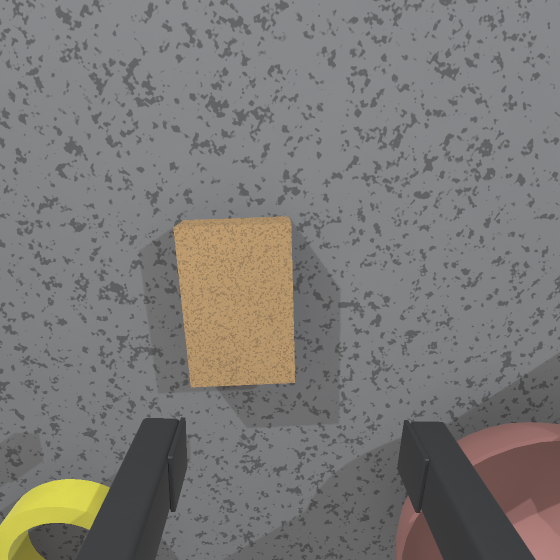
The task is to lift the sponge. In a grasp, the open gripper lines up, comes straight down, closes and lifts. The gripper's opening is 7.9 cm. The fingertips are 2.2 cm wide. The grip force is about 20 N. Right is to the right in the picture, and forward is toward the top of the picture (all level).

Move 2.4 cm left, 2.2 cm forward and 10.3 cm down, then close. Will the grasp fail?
No.

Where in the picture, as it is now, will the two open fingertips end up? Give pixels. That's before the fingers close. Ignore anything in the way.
(178, 295) and (310, 298)

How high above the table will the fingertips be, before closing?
1.2 cm

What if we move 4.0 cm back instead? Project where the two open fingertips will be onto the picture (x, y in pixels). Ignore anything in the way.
(193, 527) and (391, 527)

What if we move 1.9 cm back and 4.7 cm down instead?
(208, 409) and (367, 411)

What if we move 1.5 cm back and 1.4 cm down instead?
(195, 450) and (386, 452)

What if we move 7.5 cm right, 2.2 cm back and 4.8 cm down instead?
(359, 411) and (513, 413)

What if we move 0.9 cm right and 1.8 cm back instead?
(213, 480) and (418, 482)

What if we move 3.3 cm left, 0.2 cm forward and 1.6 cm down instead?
(112, 412) and (308, 414)

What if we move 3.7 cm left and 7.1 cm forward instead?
(51, 252) and (304, 259)
